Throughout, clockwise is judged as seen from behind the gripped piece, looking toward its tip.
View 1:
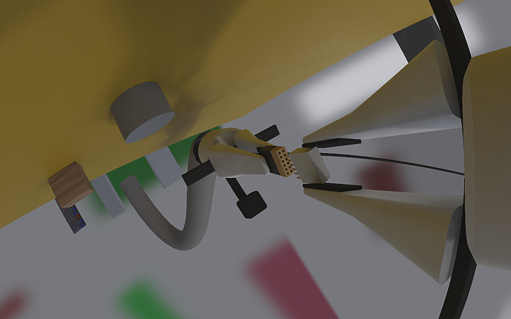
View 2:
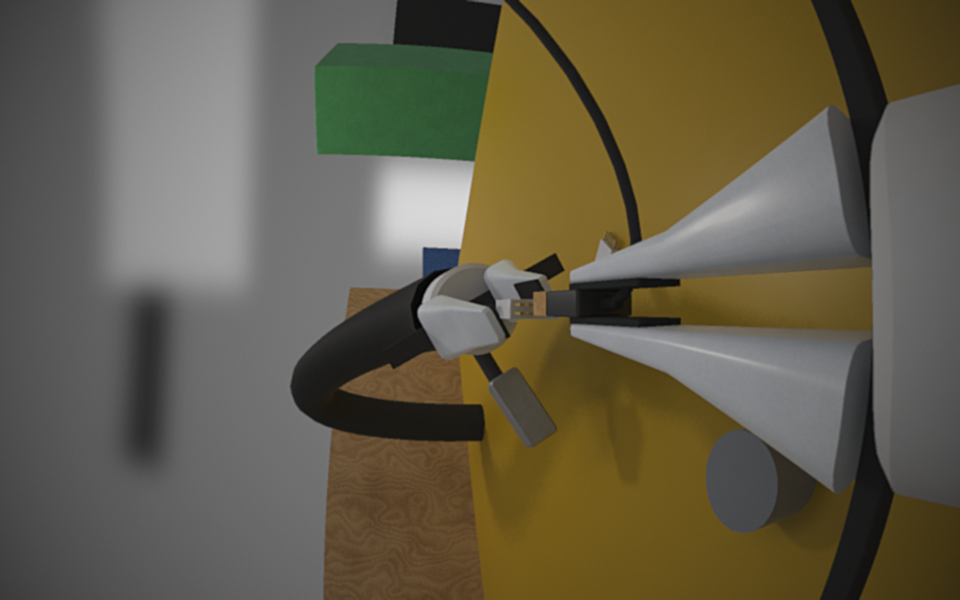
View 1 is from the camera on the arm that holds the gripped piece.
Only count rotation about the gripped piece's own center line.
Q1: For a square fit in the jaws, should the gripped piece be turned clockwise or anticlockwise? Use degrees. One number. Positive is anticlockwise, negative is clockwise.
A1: -30.4
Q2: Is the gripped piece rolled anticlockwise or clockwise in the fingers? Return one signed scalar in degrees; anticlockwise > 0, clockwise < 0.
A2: +30.4
